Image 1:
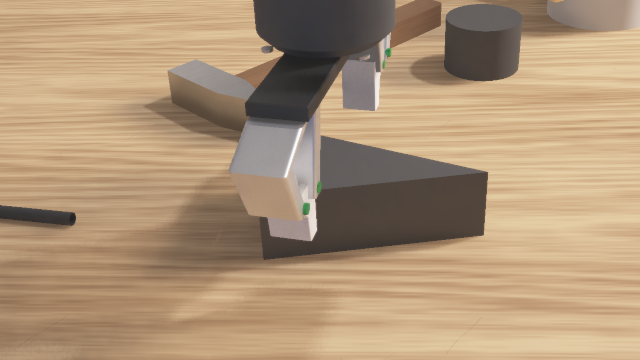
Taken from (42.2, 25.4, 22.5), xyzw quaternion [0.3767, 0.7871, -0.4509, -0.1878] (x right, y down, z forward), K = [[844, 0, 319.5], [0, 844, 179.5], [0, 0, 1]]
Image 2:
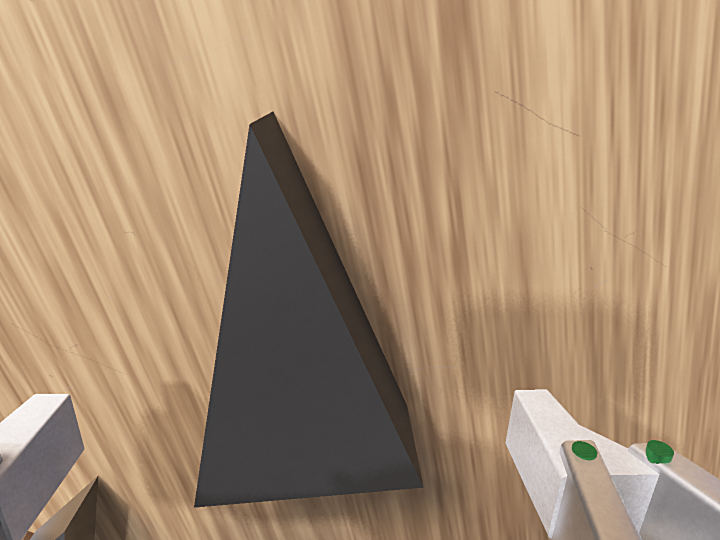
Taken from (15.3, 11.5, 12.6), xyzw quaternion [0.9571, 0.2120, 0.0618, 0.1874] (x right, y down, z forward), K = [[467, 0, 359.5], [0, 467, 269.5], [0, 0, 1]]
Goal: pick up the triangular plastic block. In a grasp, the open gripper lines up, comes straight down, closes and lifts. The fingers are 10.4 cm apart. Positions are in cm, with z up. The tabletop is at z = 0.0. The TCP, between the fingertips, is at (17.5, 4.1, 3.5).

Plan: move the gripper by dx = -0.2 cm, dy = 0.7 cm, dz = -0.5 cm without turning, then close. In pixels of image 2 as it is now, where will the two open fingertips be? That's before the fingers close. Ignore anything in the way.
(87, 384) and (510, 381)

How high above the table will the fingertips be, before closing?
2.9 cm

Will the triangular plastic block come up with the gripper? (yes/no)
yes

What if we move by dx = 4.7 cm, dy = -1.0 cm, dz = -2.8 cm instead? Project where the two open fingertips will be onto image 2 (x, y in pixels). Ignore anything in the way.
(267, 433) and (585, 429)
